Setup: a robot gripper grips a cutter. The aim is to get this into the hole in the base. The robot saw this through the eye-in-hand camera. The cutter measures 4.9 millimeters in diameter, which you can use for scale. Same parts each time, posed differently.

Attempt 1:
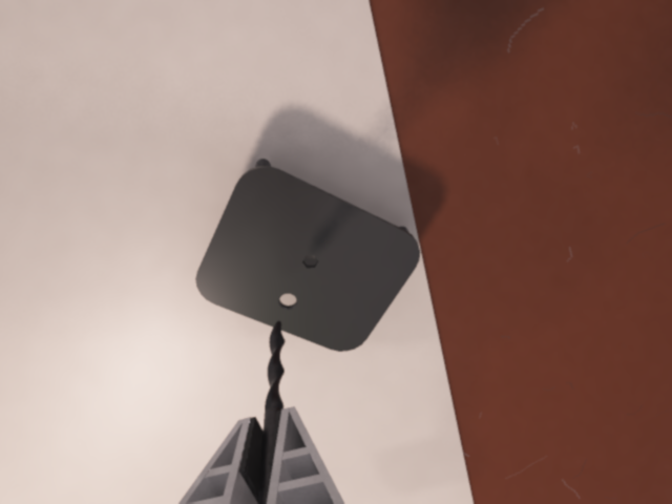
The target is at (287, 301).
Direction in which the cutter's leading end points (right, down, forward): [-0.08, -0.50, 0.86]

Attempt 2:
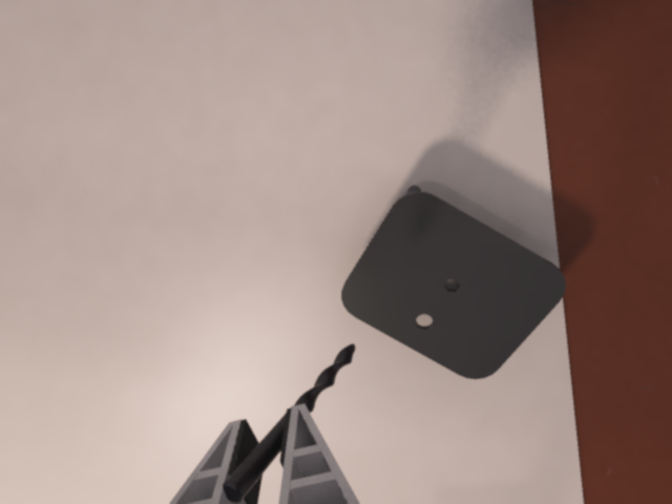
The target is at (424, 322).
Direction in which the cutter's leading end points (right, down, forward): [0.43, -0.29, 0.86]

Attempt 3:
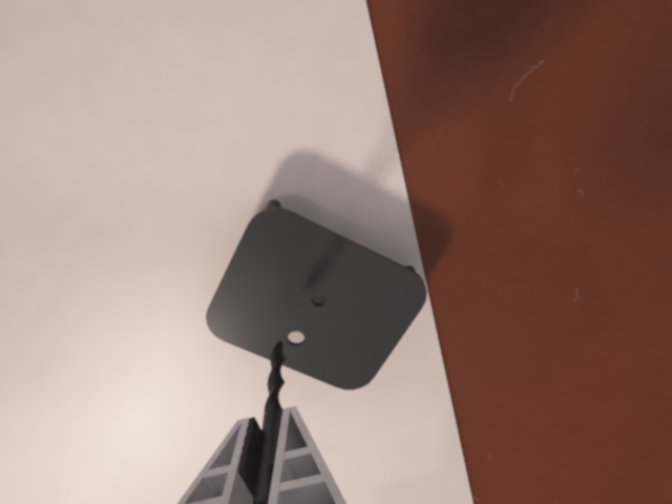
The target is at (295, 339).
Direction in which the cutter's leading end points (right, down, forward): [-0.07, -0.32, 0.95]

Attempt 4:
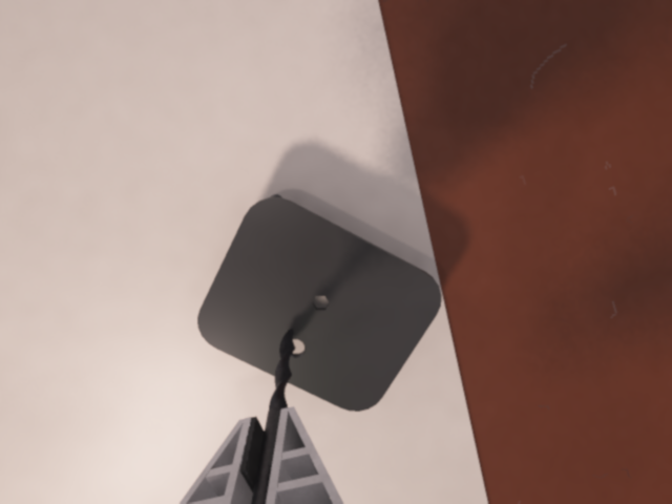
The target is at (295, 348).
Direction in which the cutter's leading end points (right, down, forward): [0.00, -0.42, 0.91]
